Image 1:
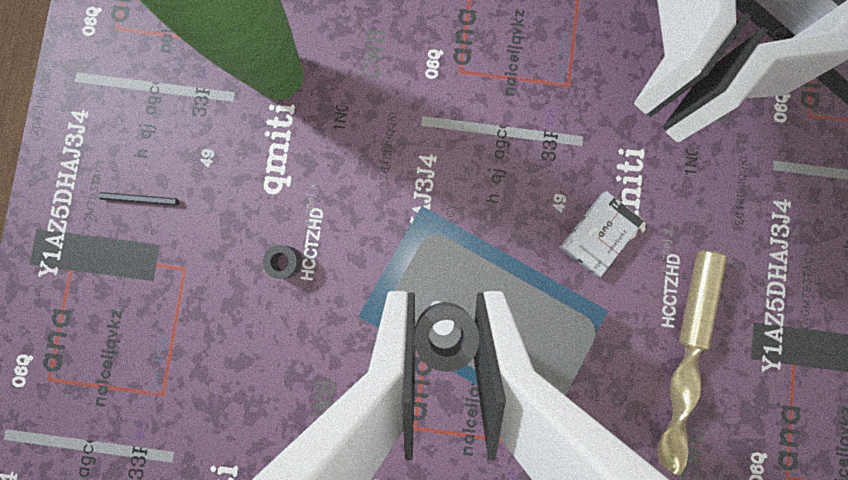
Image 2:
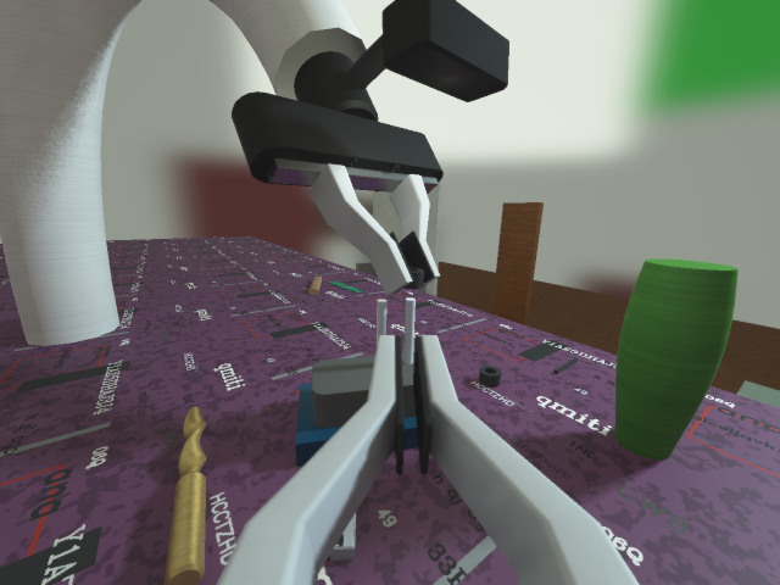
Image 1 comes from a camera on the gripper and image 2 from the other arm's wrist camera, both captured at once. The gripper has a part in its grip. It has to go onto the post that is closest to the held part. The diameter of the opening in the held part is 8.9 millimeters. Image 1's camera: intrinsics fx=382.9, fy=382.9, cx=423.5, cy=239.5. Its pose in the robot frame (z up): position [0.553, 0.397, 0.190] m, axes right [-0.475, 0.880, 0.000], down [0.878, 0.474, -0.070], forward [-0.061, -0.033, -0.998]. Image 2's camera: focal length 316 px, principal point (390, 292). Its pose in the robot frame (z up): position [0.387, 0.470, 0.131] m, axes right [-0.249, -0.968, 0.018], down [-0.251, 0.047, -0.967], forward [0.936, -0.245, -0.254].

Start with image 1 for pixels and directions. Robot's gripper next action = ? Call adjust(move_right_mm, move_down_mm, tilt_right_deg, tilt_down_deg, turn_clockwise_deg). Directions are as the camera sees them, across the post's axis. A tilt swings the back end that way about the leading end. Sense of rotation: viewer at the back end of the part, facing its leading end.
adjust(0.0, -0.7, 0, 0, 0)
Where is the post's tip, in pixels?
(443, 324)
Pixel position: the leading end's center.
(444, 331)
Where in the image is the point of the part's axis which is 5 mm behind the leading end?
(445, 334)
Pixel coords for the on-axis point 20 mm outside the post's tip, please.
(447, 336)
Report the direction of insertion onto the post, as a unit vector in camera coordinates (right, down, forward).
[0.00, 0.07, 1.00]
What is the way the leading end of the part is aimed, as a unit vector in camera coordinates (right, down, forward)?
[0.00, 0.07, 1.00]
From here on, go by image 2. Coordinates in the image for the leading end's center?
(410, 285)
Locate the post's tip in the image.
(410, 299)
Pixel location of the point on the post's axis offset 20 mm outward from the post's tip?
(411, 267)
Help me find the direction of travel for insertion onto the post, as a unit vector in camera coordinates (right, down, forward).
[-0.02, 0.97, 0.25]
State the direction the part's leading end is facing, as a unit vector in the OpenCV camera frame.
[-0.02, 0.97, 0.25]
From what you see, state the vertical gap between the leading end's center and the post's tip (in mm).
8.2
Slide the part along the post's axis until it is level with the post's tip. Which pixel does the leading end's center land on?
(409, 298)
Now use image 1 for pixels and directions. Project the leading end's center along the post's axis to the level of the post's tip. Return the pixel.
(443, 326)
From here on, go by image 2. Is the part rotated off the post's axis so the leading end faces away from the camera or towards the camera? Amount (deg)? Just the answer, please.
0.0 degrees
